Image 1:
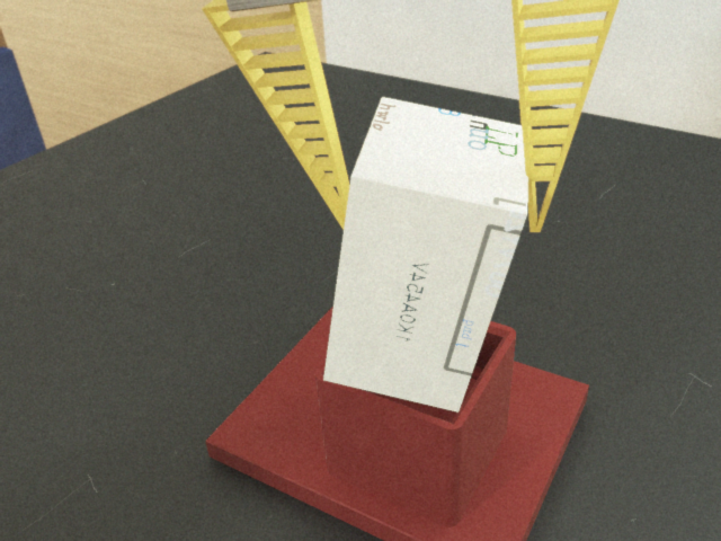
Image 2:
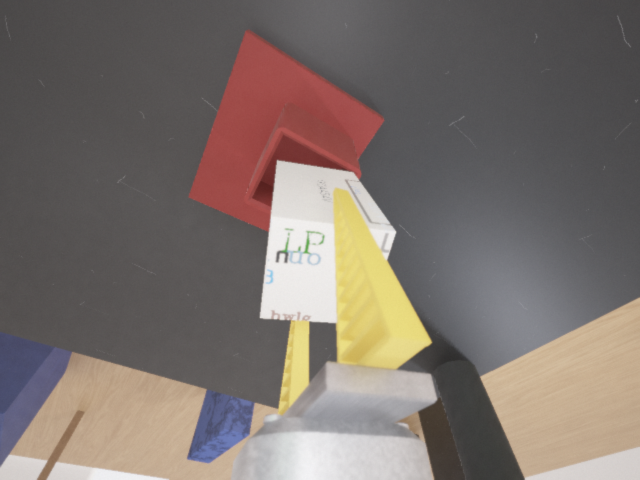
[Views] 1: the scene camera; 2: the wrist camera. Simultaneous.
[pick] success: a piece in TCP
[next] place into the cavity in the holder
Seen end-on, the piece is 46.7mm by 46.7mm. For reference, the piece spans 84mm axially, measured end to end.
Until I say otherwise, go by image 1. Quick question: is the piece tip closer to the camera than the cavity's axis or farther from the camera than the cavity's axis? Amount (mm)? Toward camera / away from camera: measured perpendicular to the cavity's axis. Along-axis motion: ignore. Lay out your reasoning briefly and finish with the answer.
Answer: Image 1: tip at [400, 347], cavity at [417, 352]
Image 2: tip at [309, 202], cavity at [301, 187]
Let g be the gap along the axis, d the offset away from image 1's camera, and s the offset to the right in image 1
s ≈ -6.3 mm
In image 1 it looks 1.7 mm out along the axis: 0.74 g + 0.67 d + 0.01 s = 1.7
In image 2 it looks 6.5 mm across the axis (right is positive): -1.0 d - 0.09 s = 6.5
Solving: g = 7.8 mm, d = -5.9 mm
Answer: Closer, 5.9 mm
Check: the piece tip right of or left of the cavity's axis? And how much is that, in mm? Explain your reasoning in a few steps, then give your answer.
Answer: Tip at [400, 347], cavity at [417, 352]
Gap along the axis ≈ 7.7 mm
Pushed straight in, it lands at [401, 363]
Its miss has a component of 16.9 px left
Scale that way ≈ 2.69 px/mm
Offset = 16.9 / 2.69 = 6.3 mm
Answer: Left, 6.3 mm
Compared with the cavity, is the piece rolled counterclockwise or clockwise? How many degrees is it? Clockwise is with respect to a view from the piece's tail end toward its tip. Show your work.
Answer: Across its tip, its midline runs from [339, 333] to [462, 362]
Matched to the cavity, that would run from [347, 320] to [457, 376]
So it's rolled about 19° counterclockwise
Answer: Counterclockwise, 19°
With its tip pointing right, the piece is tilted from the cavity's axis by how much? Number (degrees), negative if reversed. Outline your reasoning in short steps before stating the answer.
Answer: Tip at [400, 347]
50 mm back along its center line: [426, 241]
If it were straight, that would be at [397, 231]
The difference has a component of 28.4 px right
At about 3.14 px/mm, that's 28.4 / 3.14 = 9.0 mm
Its tail end leans asin(9.0 / 50) = 10° that way, so its tip points left
Answer: -10
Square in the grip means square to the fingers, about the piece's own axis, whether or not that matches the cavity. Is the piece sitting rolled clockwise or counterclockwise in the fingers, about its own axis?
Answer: Counterclockwise
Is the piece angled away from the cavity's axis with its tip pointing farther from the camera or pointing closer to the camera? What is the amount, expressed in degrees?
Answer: Farther, 5°
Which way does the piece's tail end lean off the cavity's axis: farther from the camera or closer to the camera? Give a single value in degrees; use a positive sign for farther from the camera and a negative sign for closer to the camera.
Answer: -5
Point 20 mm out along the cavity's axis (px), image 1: [417, 310]
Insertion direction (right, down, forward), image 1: [0.06, 0.81, 0.58]
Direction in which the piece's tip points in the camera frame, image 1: [-0.12, 0.75, 0.65]
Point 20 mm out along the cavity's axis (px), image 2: [299, 203]
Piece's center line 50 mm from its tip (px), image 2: [316, 238]
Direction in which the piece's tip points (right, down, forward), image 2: [-0.11, -0.47, 0.87]
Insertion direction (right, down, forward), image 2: [-0.01, -0.63, 0.78]
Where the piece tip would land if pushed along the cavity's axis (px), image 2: [310, 196]
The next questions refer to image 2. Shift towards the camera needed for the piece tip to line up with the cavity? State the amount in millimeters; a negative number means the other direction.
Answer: 5.9
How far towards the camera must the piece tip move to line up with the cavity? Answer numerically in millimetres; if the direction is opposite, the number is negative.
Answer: 5.9
